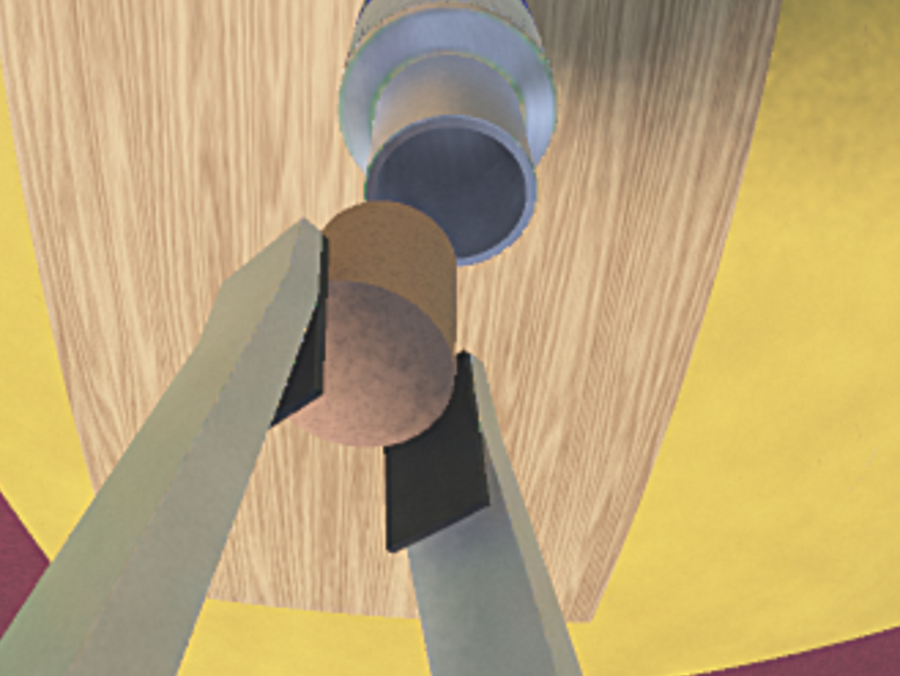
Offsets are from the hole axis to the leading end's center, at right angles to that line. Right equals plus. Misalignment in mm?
-12.3 mm
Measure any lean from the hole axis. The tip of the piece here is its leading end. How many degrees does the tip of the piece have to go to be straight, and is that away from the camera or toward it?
6°, toward the camera
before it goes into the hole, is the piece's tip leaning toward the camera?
no
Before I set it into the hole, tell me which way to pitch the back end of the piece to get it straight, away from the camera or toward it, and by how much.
Away from the camera by 6°
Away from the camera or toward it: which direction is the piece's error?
Away from the camera.
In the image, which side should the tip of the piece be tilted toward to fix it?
Left
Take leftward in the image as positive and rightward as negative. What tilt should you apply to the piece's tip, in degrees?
5°
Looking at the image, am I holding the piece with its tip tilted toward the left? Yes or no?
No
